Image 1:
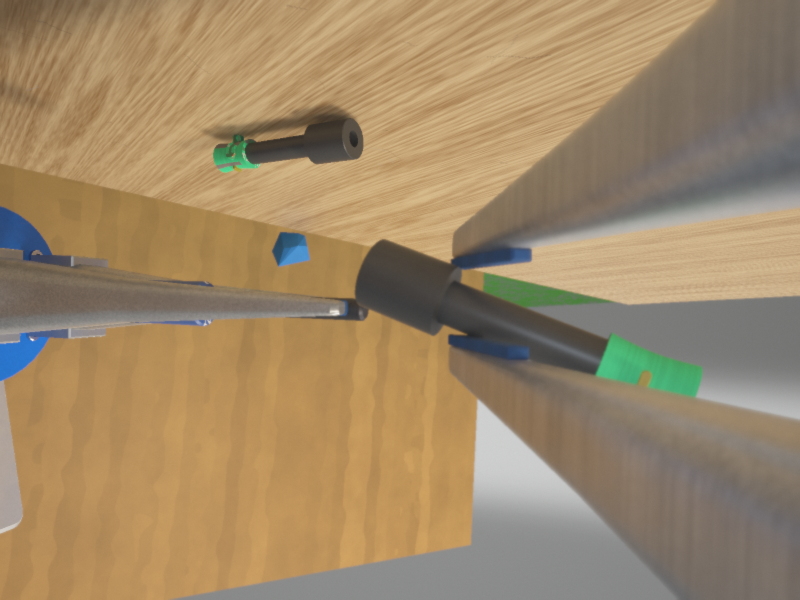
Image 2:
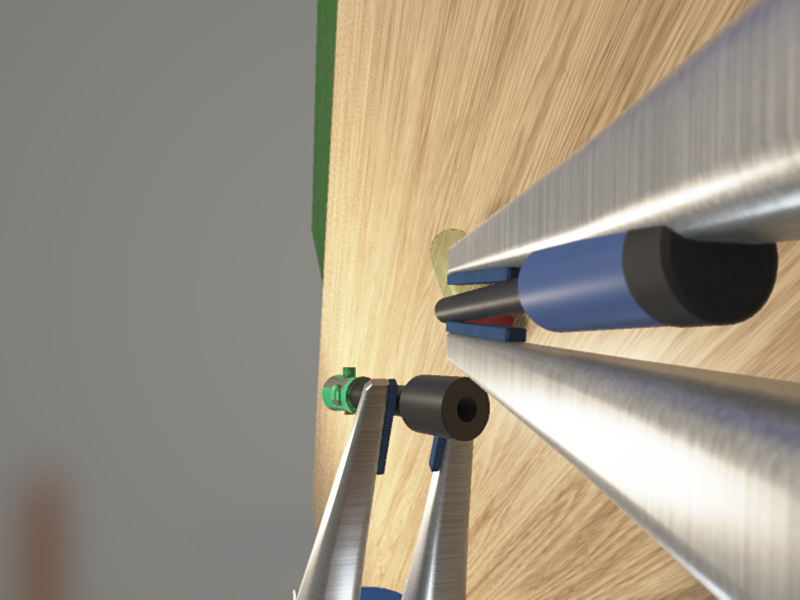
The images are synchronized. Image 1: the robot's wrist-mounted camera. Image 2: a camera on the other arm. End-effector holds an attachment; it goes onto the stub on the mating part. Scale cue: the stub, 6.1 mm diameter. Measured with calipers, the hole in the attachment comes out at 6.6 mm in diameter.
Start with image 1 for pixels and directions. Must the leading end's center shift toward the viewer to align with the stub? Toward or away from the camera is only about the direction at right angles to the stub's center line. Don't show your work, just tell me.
No

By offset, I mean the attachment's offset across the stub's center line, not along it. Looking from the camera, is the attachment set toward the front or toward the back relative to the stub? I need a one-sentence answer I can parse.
It is set toward the front.
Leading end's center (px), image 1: (372, 272)
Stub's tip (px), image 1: (365, 309)
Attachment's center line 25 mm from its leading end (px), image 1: (474, 312)
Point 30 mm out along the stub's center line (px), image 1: (475, 314)
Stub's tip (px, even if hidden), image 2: (445, 310)
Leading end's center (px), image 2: (467, 409)
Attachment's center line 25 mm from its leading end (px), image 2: (410, 401)
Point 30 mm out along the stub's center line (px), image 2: (411, 317)
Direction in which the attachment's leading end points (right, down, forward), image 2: [0.55, -0.08, -0.83]
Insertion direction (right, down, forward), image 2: [0.25, -0.09, -0.97]
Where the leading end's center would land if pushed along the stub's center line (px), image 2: (483, 413)
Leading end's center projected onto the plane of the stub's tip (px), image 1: (329, 271)

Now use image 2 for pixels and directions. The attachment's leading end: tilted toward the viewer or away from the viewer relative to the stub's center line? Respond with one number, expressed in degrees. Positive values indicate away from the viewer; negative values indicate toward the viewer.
19

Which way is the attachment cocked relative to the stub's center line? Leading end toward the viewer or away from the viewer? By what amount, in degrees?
19° away
